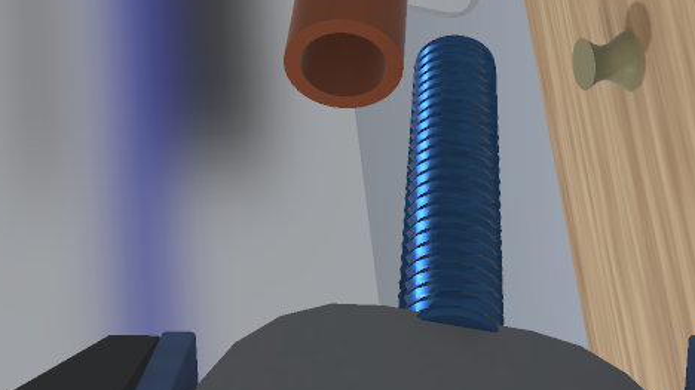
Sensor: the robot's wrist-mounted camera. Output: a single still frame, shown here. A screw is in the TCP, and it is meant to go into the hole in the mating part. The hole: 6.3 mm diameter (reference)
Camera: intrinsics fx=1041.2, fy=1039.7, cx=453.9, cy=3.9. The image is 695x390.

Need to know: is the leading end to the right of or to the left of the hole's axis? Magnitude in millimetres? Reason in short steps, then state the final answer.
Leading end at (455, 64), hole at (343, 65)
Gap along the axis ≈ 0.3 mm
Pushed straight in, it lands at (455, 62)
Its miss has a component of 111.2 px to the right
Scale that way ≈ 13.82 px/mm
Offset = 111.2 / 13.82 = 8.0 mm
Answer: 8.0 mm right

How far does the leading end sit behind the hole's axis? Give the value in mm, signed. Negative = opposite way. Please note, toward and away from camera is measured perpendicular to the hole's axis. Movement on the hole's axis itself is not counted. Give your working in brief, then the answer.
Leading end at (455, 64), hole at (343, 65)
Gap along the axis ≈ 0.3 mm
Pushed straight in, it lands at (455, 62)
Its miss has a component of 9.4 px toward the viewer
Scale that way ≈ 10.25 px/mm
Offset = 9.4 / 10.25 = 0.9 mm
Answer: -0.9

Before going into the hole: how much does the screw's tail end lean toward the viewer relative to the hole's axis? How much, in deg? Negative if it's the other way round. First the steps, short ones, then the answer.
Leading end at (455, 64)
20 mm back along its center line: (451, 291)
If it were straight, that would be at (455, 299)
The difference has a component of 7.2 px toward the viewer
At about 10.66 px/mm, that's 7.2 / 10.66 = 0.7 mm
Its tail end leans asin(0.7 / 20) = 2° that way, so its leading end points away from the viewer
Answer: 2

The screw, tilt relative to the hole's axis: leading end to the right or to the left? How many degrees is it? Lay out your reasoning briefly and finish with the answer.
Leading end at (455, 64)
20 mm back along its center line: (451, 291)
If it were straight, that would be at (455, 299)
The difference has a component of 5.7 px to the left
At about 17.52 px/mm, that's 5.7 / 17.52 = 0.3 mm
Its tail end leans asin(0.3 / 20) = 1° that way, so its leading end points to the right
Answer: 1° right
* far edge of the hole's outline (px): (343, 96)
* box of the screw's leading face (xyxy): [415, 33, 494, 94]
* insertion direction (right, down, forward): [0.00, -0.63, 0.78]
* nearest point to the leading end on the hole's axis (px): (343, 67)
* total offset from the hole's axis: 8.1 mm
